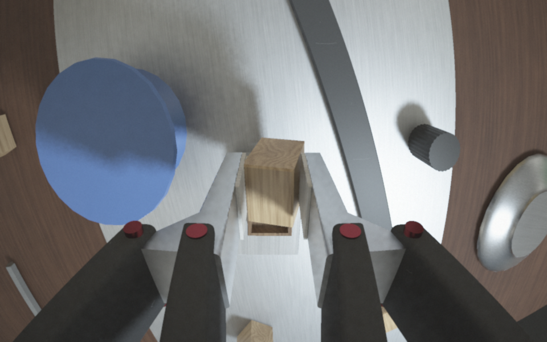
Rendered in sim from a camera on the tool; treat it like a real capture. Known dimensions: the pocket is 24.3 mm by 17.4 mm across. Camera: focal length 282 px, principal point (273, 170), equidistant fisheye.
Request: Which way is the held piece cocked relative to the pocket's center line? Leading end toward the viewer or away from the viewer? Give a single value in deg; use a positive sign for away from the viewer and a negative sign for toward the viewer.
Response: -10

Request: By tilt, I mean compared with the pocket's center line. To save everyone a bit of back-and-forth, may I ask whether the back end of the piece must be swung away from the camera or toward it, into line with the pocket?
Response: Toward

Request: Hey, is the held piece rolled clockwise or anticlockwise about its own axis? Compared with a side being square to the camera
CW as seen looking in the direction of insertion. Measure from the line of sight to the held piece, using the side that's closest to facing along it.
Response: Anticlockwise

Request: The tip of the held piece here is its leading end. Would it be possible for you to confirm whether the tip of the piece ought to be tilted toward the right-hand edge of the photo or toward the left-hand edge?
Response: It ought to be tilted toward the left-hand edge.

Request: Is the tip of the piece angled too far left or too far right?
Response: Too far right

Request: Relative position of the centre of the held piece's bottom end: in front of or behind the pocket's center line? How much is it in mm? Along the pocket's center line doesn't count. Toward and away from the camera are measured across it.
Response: In front, 22.8 mm

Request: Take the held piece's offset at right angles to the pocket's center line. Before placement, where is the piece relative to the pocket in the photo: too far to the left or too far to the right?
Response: It's too far to the right.

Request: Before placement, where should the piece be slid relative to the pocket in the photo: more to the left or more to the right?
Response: It should be slid more to the left.
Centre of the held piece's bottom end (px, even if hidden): (283, 165)
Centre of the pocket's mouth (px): (270, 210)
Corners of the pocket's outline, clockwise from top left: (250, 185), (290, 185), (288, 233), (251, 233)
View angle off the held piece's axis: 31°
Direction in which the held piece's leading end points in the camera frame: [0.24, -0.49, 0.84]
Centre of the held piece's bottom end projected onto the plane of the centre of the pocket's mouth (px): (282, 160)
